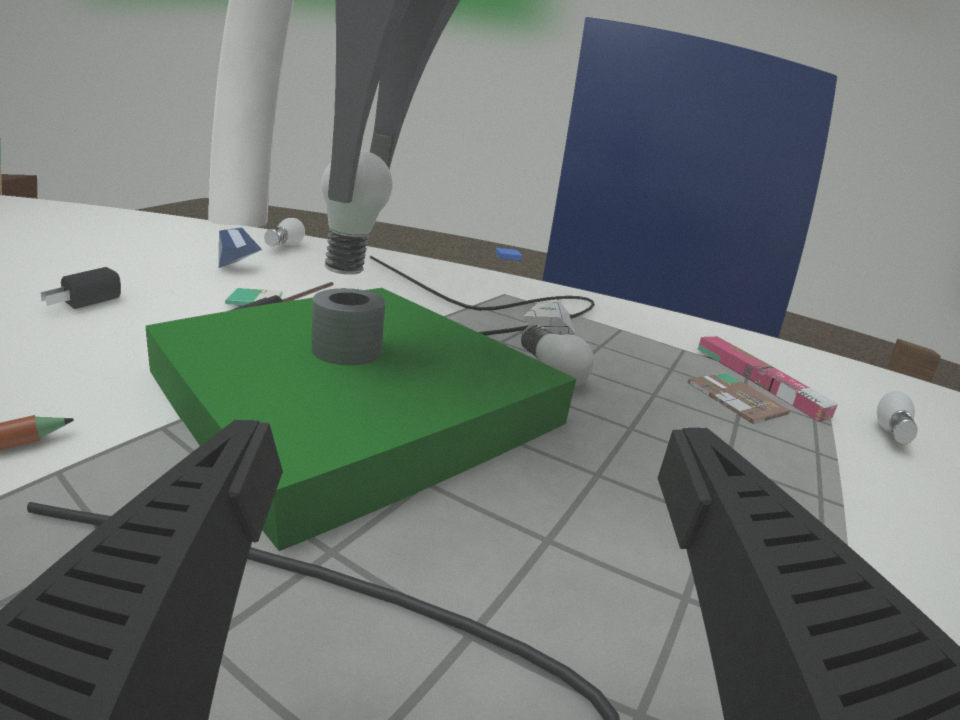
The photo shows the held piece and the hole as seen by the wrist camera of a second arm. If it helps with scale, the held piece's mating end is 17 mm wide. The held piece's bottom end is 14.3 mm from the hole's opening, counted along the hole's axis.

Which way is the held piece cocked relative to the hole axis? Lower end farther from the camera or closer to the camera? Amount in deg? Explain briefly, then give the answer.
If it were straight, the held piece would be seen about 75° from end-on
It's seen about 72° from end-on
Its rear end leans 75 - 72 = 3° closer to the camera, so its lower end points farther from the camera
Answer: 3 deg farther
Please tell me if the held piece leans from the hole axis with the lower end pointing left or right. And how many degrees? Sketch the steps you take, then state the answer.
Lower end at [343, 268]
30 mm back along its center line: [354, 197]
If it were straight, that would be at [349, 196]
The difference has a component of 5.7 px right
At about 2.49 px/mm, that's 5.7 / 2.49 = 2.3 mm
Its rear end leans asin(2.3 / 30) = 4° that way, so its lower end points left
Answer: 4 deg left
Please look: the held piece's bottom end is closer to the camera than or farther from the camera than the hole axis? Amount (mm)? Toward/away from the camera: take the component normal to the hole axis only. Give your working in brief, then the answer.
Lower end at [343, 268], hole at [349, 298]
Gap along the axis ≈ 14.3 mm
Pushed straight in, it lands at [341, 301]
Its miss has a component of 3.0 px closer to the camera
Scale that way ≈ 0.72 px/mm
Offset = 3.0 / 0.72 = 4.2 mm
Answer: 4.2 mm closer
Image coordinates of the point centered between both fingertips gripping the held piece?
[357, 196]
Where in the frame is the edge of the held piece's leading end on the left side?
[325, 266]
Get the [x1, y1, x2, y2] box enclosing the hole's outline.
[328, 292, 370, 305]
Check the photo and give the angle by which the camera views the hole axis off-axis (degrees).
72
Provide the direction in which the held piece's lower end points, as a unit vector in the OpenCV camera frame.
[-0.22, 0.88, 0.42]
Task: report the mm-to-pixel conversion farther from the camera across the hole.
0.7
